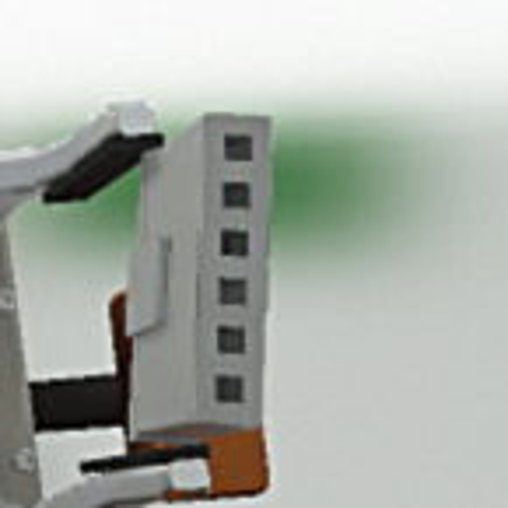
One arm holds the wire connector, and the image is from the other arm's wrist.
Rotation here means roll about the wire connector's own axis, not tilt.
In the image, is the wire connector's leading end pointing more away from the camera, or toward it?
toward
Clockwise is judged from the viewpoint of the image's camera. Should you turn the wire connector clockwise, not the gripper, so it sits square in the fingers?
no
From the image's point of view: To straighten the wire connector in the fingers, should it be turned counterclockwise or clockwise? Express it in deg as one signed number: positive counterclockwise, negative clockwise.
+10
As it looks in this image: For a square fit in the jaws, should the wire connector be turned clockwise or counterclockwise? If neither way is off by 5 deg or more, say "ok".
counterclockwise
